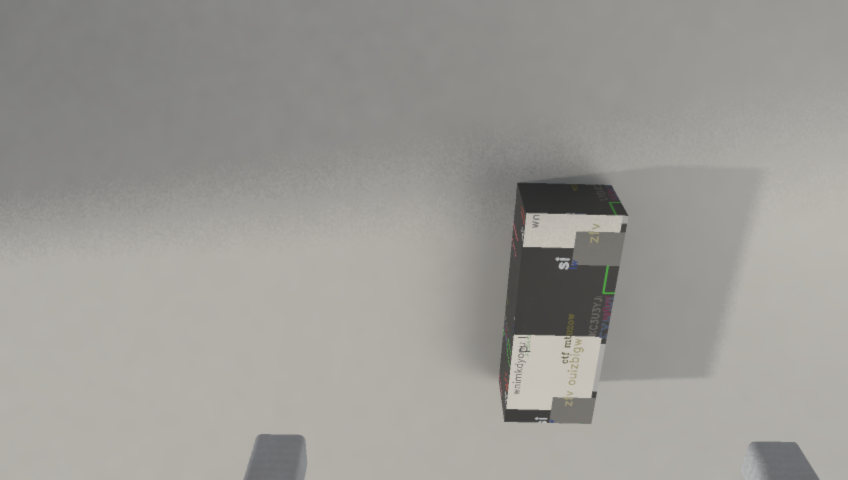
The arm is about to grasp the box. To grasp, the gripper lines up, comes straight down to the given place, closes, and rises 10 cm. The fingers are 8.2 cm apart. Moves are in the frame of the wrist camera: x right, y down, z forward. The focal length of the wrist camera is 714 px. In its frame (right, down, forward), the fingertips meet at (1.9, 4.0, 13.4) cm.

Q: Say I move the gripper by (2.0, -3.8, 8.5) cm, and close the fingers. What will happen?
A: It's held firmly, and lifts cleanly.

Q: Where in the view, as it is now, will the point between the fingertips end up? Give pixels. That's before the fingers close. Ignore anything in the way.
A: (549, 247)

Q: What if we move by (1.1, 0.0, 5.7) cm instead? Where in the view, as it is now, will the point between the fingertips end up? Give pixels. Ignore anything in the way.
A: (534, 389)

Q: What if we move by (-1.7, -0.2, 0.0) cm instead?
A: (432, 441)
